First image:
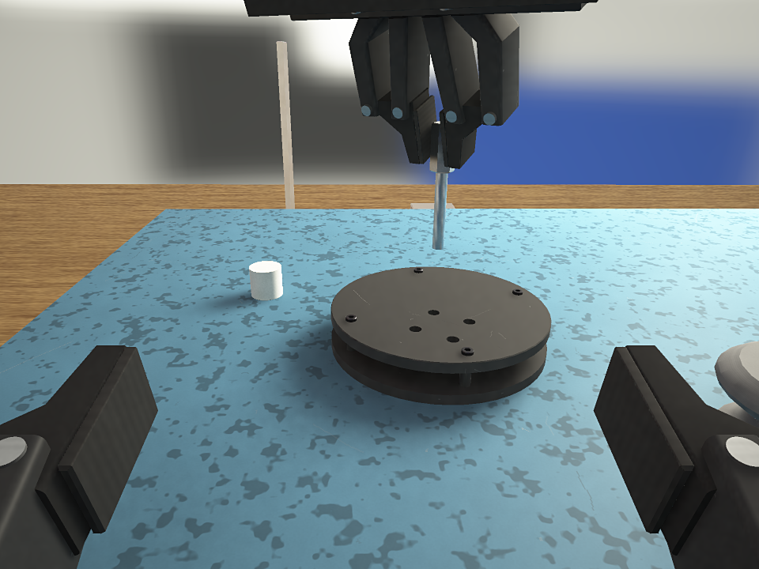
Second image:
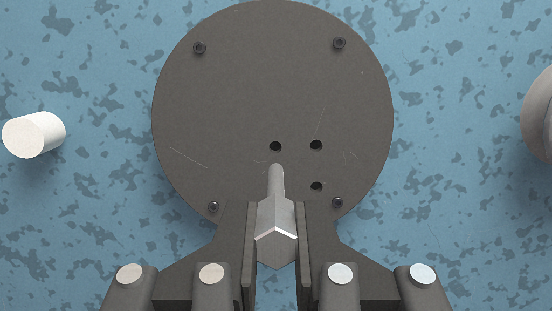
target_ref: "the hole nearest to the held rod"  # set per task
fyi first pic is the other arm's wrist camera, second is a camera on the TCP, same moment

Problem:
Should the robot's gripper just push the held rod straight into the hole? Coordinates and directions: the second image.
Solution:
Yes. It's lined up and straight, so guide it straight in.
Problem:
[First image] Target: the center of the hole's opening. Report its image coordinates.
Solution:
[433, 312]
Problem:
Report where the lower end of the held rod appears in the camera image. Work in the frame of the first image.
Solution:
[437, 247]
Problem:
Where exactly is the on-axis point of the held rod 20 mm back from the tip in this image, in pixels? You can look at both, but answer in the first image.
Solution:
[440, 205]
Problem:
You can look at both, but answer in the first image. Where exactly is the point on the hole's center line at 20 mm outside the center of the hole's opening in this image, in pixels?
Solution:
[435, 274]
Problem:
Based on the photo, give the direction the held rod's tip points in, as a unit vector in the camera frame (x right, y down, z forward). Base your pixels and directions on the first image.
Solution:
[-0.01, 0.92, 0.39]
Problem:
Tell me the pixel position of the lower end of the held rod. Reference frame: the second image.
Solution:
[275, 170]
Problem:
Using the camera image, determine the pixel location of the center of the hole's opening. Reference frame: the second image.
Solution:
[275, 147]
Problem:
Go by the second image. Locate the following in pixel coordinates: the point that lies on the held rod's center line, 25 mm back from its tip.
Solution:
[275, 196]
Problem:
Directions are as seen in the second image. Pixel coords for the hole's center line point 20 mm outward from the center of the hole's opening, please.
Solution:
[275, 159]
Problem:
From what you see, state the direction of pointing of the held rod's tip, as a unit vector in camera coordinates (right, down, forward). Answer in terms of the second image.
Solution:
[0.00, -0.27, 0.96]
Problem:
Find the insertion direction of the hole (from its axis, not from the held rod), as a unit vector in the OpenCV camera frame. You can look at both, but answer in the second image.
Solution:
[0.00, -0.27, 0.96]
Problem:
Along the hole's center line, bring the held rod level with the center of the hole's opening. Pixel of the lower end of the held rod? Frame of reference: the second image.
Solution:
[275, 147]
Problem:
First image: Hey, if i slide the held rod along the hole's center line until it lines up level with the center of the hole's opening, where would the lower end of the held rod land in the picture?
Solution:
[434, 312]
